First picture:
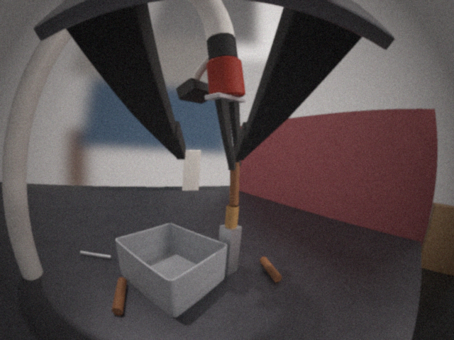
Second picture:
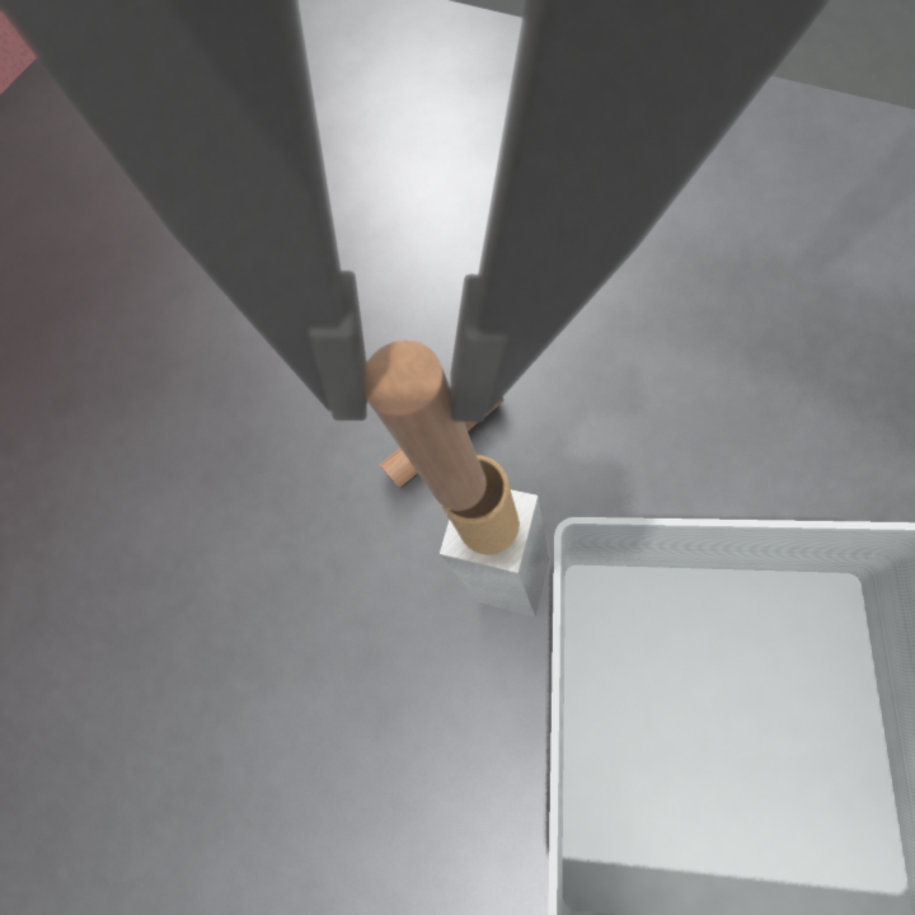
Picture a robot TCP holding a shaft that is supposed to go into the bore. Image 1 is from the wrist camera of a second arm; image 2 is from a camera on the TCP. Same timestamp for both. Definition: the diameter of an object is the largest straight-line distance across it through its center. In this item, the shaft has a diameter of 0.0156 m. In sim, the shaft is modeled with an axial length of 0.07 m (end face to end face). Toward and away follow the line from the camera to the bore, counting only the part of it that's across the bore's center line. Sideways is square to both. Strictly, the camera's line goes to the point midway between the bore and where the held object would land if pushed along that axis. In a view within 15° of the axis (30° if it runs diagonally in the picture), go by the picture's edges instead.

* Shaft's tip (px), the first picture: [233, 203]
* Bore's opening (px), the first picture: [232, 206]
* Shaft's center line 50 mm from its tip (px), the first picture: [234, 174]
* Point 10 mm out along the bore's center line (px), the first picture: [233, 200]
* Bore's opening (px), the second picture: [472, 488]
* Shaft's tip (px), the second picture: [459, 484]
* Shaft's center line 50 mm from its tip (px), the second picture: [423, 417]
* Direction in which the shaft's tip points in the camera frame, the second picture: [0.16, 0.33, 0.93]
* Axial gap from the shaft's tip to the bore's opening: 3 mm
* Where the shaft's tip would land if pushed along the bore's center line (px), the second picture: [460, 487]
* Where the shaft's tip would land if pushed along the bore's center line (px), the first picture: [233, 205]

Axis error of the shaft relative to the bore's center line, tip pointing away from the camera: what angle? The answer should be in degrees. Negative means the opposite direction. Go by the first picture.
-1

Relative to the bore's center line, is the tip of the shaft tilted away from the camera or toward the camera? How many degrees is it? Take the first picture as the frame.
Toward, 1°

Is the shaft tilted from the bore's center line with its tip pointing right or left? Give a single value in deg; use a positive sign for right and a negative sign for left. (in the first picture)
3

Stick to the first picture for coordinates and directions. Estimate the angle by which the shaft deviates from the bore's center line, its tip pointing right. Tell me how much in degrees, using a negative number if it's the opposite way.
3

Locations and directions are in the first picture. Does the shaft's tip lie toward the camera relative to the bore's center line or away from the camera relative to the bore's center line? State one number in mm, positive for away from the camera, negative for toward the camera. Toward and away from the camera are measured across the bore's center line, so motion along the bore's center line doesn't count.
3

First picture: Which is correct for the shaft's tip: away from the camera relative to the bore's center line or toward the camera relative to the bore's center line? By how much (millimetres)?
Away, 3 mm

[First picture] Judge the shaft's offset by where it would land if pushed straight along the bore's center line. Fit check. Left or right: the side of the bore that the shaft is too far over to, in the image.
Right

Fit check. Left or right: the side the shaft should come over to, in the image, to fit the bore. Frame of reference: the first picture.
Left
